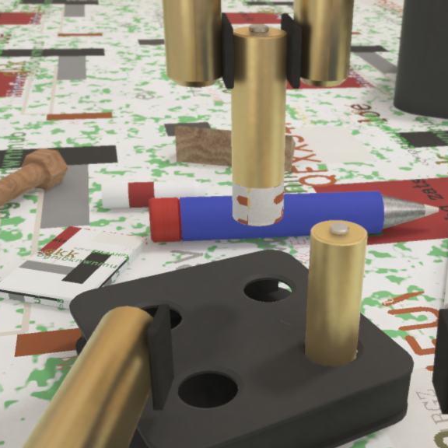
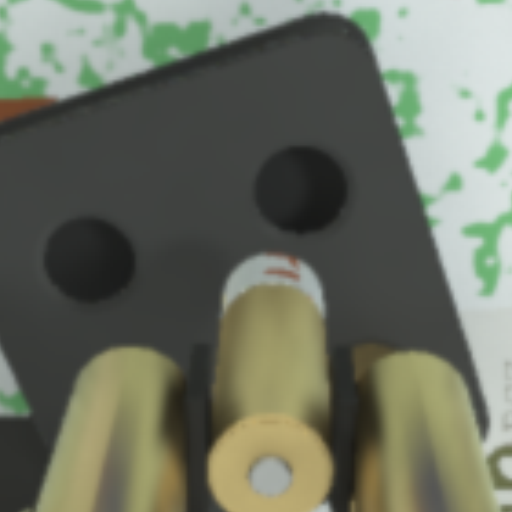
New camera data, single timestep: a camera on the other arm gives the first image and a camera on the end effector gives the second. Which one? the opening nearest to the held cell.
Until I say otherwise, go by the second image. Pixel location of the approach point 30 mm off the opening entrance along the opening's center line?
[303, 259]
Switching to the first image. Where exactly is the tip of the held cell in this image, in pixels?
[257, 216]
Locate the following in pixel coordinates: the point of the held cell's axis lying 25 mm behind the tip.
[258, 130]
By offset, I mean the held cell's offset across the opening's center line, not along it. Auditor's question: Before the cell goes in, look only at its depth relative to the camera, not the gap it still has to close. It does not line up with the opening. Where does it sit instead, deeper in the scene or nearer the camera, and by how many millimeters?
Nearer the camera, 7.6 mm
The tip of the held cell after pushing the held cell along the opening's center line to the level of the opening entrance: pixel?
[257, 299]
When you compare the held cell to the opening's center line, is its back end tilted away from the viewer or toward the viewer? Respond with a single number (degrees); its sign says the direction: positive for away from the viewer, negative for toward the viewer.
0
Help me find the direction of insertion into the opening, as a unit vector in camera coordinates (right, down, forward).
[-0.05, 0.86, 0.51]
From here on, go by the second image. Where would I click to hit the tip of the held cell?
[273, 299]
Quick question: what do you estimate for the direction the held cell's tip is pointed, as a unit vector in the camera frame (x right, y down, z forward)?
[-0.01, -0.41, 0.91]
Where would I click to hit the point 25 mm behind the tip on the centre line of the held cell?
[271, 374]
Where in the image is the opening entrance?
[300, 192]
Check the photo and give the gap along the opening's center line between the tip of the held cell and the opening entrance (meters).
0.0277 m
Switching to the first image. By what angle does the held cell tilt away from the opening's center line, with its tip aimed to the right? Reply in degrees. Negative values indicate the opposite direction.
0
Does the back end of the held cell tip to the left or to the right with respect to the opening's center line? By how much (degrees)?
0°
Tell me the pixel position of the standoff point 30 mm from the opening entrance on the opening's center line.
[269, 198]
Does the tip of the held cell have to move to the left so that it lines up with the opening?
No
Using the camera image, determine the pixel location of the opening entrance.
[267, 287]
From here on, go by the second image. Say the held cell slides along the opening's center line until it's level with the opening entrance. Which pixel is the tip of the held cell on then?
[274, 233]
